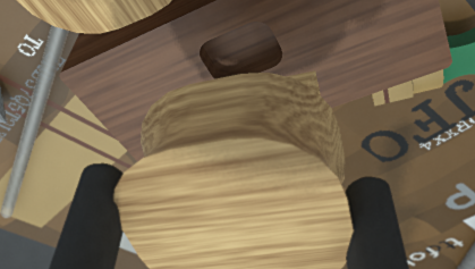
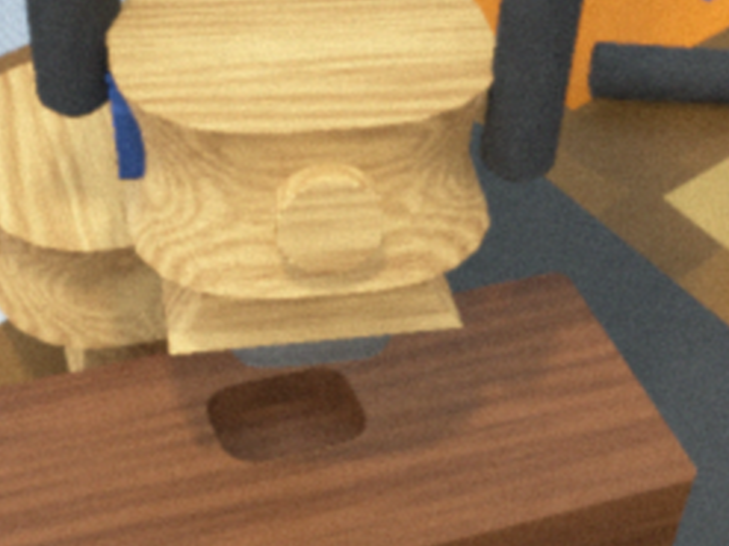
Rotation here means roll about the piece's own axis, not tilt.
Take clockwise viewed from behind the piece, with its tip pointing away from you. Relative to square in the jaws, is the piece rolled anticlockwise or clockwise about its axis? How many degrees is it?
18° anticlockwise
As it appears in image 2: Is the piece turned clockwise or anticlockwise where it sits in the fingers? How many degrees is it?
18° anticlockwise
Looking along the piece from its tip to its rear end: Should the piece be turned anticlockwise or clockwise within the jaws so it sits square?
anticlockwise
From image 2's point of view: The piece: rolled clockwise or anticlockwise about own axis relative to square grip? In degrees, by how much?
18° anticlockwise
